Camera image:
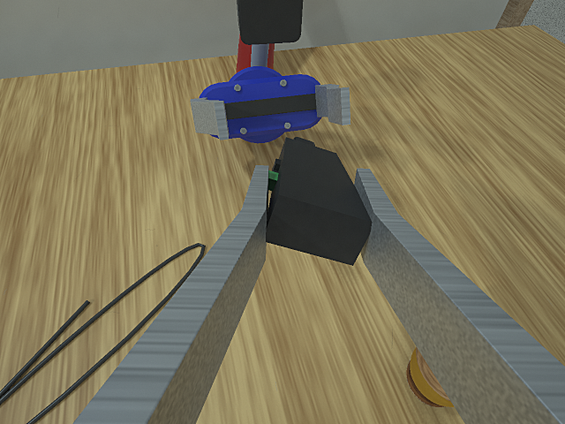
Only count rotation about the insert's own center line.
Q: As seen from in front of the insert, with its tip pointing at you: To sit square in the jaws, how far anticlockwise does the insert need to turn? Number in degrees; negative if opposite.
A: -16
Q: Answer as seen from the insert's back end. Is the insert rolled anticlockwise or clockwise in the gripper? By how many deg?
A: clockwise, 16°
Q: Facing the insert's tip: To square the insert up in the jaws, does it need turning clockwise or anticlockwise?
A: clockwise
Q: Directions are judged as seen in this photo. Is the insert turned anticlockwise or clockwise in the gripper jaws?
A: clockwise
